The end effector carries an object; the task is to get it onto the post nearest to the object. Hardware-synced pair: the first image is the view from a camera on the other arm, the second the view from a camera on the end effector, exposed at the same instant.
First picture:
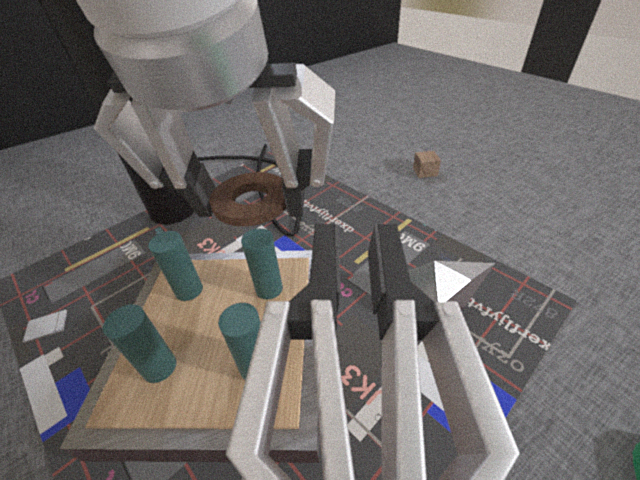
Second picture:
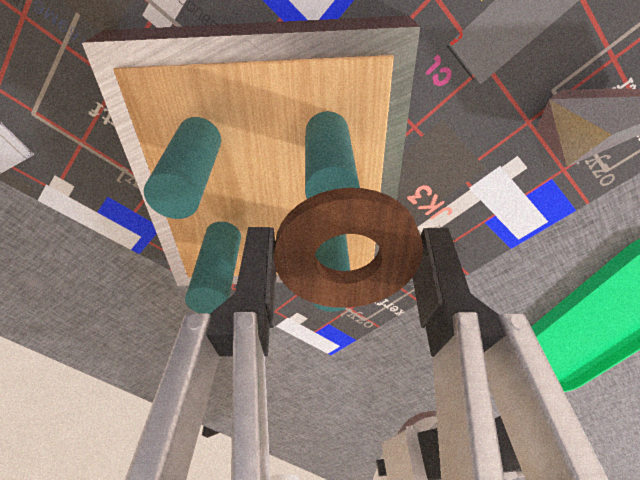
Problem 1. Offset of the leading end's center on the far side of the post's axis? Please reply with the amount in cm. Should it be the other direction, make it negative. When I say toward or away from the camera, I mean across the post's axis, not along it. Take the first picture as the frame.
-0.25
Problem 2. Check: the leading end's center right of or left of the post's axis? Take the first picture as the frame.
right
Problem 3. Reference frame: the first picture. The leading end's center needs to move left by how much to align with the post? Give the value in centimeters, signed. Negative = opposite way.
0.27
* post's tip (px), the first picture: x=256, y=238
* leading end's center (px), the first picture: x=251, y=201
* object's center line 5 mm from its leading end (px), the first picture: x=250, y=195
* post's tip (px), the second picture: x=332, y=191
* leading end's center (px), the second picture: x=346, y=247
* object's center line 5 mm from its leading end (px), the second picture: x=347, y=256
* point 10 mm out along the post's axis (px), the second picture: x=333, y=204
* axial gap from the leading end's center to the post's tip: 3.56 cm
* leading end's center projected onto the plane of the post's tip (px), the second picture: x=339, y=194
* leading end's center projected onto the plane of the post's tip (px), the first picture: x=260, y=239
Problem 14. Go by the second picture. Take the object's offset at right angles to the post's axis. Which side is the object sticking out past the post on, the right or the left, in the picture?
right
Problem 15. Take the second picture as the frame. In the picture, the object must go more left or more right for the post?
More left
